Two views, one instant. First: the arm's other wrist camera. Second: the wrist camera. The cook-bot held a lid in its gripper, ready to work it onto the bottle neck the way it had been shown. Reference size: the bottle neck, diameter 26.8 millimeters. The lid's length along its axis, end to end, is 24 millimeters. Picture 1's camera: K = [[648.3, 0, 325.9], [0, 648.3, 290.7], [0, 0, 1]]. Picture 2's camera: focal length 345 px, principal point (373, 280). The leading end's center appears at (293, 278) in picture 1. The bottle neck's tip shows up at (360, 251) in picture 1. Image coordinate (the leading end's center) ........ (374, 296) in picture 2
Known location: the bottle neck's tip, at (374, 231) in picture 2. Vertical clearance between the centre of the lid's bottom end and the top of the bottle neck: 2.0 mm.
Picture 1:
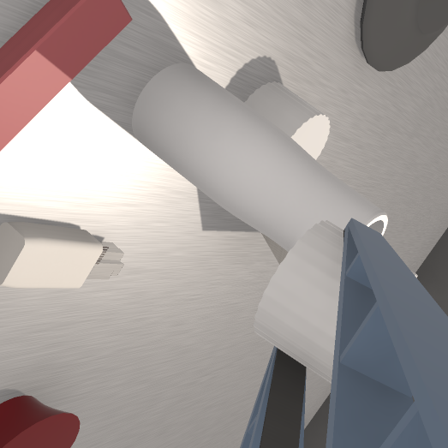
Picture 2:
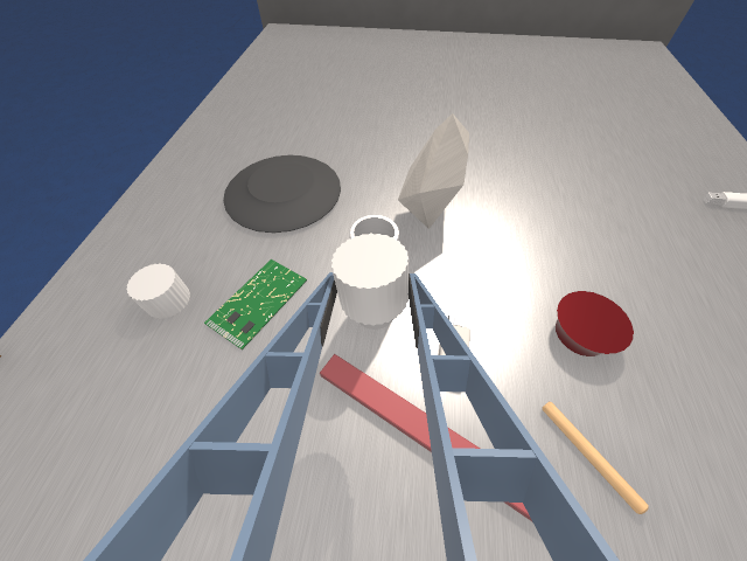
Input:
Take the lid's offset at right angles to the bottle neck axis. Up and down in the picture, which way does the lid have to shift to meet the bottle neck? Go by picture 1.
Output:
Up
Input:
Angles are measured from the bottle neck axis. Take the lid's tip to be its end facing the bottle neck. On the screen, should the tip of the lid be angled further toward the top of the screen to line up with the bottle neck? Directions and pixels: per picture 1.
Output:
Yes
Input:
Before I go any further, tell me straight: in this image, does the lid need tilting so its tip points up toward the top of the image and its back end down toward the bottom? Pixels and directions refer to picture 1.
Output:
Yes
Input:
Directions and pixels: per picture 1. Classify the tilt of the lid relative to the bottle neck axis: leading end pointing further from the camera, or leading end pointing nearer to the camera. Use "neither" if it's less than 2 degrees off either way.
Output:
nearer
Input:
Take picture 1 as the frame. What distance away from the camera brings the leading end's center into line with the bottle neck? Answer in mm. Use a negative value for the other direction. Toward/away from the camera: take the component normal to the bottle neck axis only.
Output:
39.4
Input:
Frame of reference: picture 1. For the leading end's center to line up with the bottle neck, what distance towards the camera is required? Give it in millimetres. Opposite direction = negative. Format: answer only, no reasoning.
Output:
-39.4
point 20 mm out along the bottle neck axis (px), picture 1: (414, 291)
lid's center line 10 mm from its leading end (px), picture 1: (328, 300)
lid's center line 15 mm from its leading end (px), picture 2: (371, 274)
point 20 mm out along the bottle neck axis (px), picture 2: (374, 203)
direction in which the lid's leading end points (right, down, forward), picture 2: [0.08, 0.66, 0.75]
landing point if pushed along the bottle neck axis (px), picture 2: (374, 299)
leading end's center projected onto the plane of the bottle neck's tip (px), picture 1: (287, 272)
